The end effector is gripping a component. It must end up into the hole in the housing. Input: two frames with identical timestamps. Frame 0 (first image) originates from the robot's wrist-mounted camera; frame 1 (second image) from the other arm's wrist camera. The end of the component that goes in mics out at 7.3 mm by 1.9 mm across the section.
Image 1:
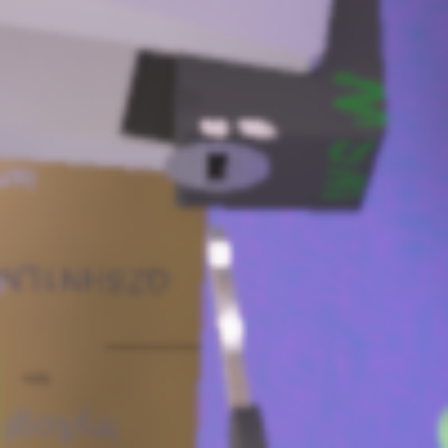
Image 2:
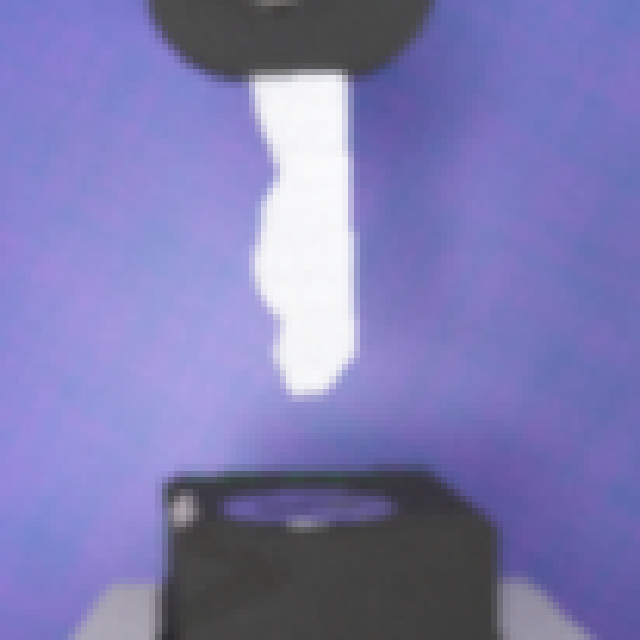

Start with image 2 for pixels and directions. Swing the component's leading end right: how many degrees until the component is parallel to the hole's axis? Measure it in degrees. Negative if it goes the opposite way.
-2
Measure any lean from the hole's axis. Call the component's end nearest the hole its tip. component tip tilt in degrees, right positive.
2
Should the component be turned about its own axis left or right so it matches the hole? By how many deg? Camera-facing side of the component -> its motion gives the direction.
0 deg
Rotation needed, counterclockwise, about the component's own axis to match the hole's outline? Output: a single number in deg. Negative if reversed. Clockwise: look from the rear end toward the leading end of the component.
0
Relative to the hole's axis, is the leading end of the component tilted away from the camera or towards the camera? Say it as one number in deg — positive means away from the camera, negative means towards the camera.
-8
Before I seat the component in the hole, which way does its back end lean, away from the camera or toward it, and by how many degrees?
Away from the camera, by 8 degrees.
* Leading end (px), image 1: (215, 229)
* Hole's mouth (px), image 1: (216, 166)
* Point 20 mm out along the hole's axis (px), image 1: (215, 317)
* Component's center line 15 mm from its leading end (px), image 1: (231, 344)
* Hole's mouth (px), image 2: (308, 507)
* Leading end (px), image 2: (305, 393)
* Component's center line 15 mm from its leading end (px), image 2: (298, 195)
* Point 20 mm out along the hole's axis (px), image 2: (307, 242)
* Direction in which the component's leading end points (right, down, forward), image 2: [0.03, 1.00, 0.04]
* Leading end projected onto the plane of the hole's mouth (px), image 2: (306, 507)
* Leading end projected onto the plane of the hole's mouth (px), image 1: (215, 166)
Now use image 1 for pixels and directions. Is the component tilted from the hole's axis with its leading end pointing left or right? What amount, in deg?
8 deg left
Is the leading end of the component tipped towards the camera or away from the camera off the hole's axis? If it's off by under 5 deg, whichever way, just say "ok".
ok
